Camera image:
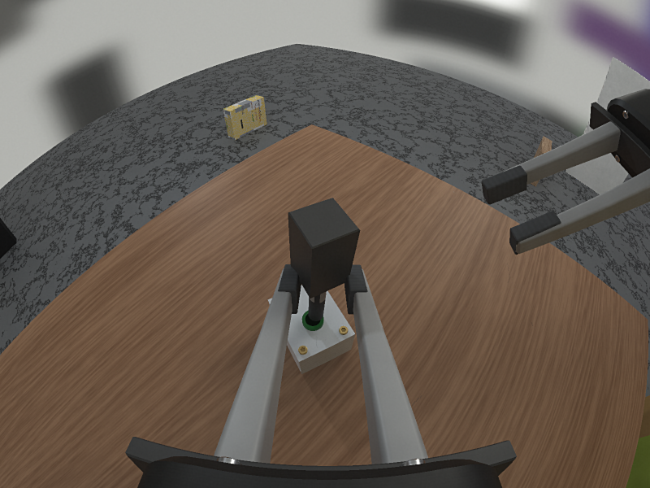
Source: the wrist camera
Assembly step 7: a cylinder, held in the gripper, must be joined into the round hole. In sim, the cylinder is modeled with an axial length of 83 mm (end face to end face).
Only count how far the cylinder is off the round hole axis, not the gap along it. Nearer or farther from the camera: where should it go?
nearer
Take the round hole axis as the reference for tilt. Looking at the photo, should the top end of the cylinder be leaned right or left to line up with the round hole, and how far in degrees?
Left, 3°
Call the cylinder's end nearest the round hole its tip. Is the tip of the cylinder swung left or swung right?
It's swung left.
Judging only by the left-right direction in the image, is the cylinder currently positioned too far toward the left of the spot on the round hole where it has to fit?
No
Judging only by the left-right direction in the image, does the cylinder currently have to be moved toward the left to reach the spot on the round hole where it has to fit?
Yes
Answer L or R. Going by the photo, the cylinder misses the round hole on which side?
R
